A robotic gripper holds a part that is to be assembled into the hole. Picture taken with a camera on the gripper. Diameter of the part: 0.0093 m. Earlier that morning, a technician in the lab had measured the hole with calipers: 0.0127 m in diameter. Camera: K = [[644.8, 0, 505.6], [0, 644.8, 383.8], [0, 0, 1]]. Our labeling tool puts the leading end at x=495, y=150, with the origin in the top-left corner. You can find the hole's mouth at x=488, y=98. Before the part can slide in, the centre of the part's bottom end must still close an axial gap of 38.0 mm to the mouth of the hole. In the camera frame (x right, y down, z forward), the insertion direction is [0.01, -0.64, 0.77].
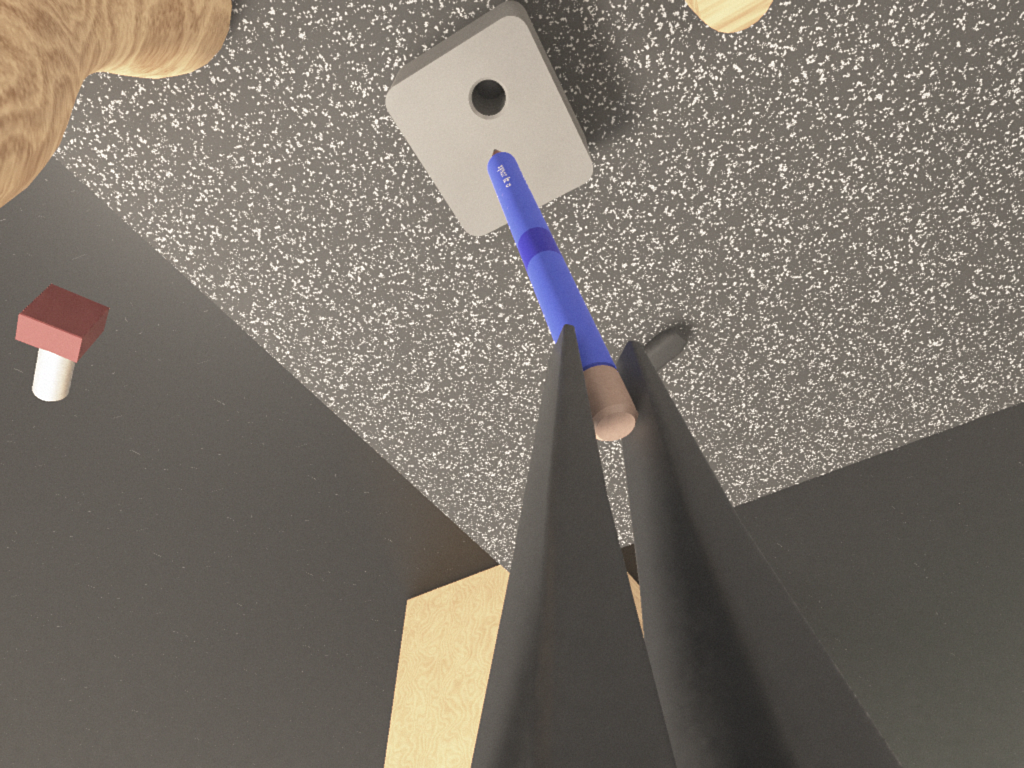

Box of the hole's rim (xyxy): [471, 80, 505, 116]
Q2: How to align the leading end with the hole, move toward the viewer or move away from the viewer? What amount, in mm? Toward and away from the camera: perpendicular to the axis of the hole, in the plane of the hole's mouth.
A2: 5.0 mm toward
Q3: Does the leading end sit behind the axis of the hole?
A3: Yes
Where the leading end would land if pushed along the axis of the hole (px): x=496, y=113
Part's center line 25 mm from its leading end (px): x=509, y=183
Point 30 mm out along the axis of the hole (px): x=486, y=125
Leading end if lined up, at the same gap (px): x=485, y=133
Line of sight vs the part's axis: 24°
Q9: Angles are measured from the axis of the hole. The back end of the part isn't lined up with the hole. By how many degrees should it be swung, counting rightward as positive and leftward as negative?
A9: -11°
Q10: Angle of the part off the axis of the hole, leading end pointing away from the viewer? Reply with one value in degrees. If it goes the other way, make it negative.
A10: -1
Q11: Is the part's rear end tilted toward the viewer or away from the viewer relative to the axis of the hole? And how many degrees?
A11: 1° away
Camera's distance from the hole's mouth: 25.7 cm
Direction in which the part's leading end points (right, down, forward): [-0.18, -0.65, 0.73]
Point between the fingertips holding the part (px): x=593, y=348
